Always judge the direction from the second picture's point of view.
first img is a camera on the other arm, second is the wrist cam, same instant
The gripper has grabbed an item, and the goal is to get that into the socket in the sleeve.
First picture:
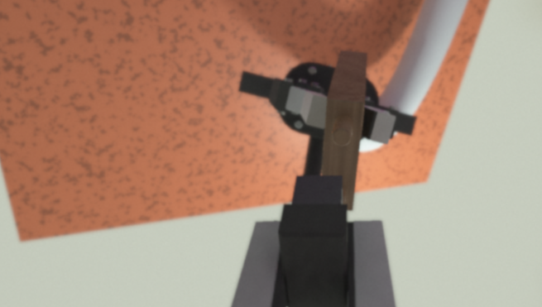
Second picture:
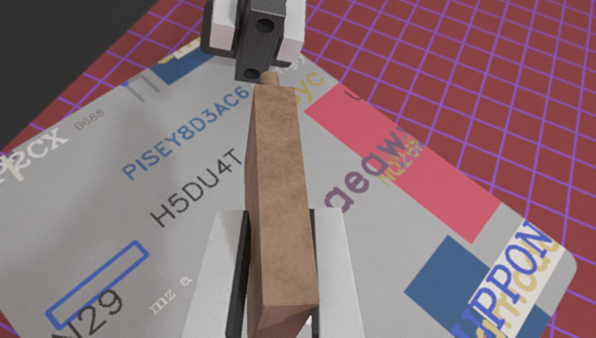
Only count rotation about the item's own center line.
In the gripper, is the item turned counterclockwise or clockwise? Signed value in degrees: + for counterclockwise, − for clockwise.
-11.3
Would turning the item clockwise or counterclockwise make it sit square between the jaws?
counterclockwise
